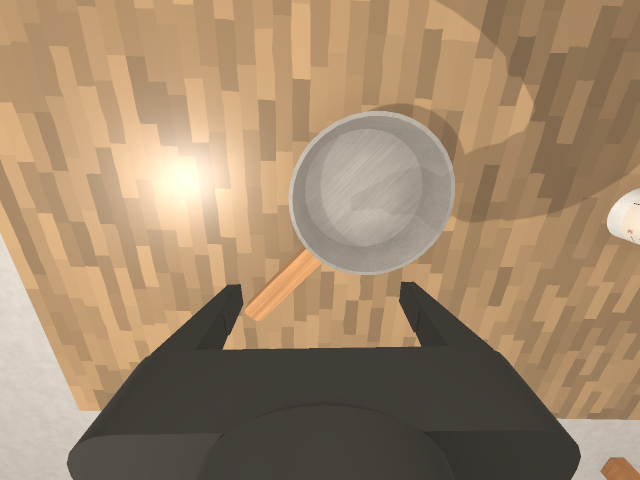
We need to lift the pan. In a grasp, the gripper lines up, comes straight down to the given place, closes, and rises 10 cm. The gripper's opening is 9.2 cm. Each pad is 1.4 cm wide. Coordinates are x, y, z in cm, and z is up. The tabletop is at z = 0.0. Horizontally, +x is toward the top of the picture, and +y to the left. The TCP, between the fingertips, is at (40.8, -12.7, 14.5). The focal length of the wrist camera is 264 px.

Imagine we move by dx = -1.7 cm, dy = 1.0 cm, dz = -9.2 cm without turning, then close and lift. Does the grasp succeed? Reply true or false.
false

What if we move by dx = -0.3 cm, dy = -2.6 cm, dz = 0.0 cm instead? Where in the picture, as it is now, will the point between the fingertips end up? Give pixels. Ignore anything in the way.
(364, 297)

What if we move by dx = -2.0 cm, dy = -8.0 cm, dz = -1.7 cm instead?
(438, 303)

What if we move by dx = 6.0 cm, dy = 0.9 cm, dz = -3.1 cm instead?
(305, 179)

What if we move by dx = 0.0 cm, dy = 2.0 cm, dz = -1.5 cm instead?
(290, 279)
